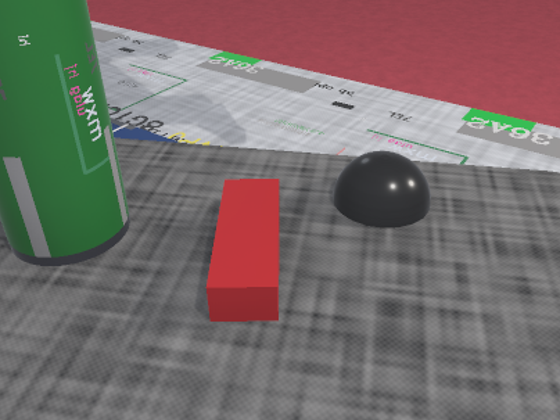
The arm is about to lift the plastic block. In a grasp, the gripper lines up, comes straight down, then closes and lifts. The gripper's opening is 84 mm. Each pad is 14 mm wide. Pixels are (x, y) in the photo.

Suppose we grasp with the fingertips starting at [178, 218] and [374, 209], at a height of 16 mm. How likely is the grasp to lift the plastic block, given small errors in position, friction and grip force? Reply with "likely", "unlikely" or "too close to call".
too close to call
